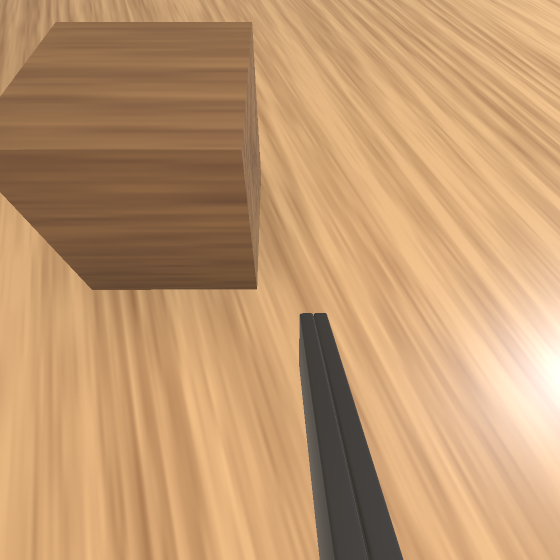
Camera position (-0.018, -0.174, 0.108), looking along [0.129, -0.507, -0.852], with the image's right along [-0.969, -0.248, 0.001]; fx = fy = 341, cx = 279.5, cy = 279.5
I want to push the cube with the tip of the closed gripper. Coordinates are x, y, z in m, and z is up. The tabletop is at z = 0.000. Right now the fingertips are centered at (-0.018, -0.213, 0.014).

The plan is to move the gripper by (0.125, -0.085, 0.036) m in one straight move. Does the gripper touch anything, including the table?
Yes.
